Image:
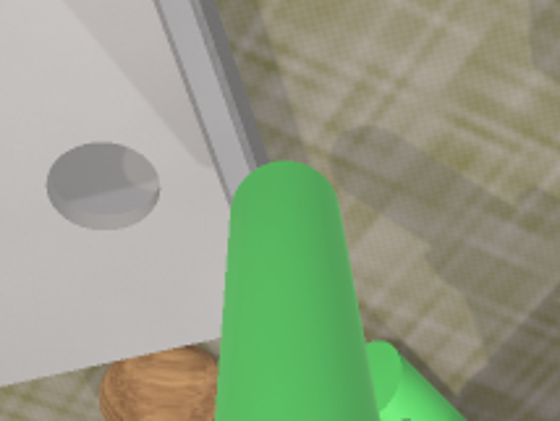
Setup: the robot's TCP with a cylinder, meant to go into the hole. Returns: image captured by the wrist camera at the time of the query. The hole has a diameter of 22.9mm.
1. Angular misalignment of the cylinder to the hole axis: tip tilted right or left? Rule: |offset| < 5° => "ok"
ok
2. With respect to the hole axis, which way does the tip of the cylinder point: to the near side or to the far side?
far side
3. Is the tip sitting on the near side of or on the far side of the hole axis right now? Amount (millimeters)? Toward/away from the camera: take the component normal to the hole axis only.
near side, 4.5 mm
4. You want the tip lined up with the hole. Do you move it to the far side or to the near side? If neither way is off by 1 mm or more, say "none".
far side
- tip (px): (285, 215)
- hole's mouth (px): (103, 187)
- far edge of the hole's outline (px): (103, 230)
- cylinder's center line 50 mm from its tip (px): (294, 378)
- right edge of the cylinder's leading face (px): (340, 218)
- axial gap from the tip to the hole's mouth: 10.4 mm
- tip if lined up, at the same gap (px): (96, 228)
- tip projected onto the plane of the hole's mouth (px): (282, 175)
